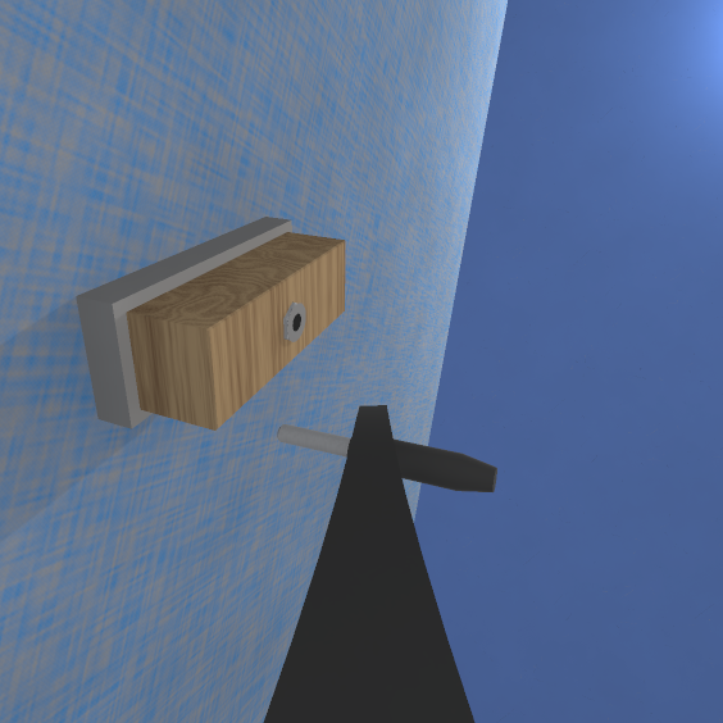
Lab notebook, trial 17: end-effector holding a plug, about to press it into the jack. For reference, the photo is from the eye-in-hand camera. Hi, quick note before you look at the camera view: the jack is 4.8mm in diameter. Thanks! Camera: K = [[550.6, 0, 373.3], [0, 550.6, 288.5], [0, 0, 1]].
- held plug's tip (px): [280, 432]
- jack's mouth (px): [296, 322]
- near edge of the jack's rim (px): [293, 320]
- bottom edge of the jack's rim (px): [294, 331]
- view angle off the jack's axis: 64 degrees
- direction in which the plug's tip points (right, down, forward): [-0.93, -0.10, 0.35]
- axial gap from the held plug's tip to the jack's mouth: 9.0 mm
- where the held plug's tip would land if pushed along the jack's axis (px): [246, 423]
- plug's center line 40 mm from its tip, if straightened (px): [455, 479]
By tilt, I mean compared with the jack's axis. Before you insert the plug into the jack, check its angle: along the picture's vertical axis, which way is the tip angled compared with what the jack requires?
Down
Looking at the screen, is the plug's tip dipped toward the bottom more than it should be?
Yes
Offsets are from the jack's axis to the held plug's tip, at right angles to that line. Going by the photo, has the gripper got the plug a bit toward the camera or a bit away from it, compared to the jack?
A bit toward the camera, 12.7 mm.
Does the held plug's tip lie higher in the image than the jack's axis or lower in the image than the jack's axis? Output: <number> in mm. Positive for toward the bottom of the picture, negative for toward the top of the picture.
+26.3
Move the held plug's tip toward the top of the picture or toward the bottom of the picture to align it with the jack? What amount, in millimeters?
up, 26.3 mm
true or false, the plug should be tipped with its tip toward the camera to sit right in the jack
true
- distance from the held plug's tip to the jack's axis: 29.2 mm
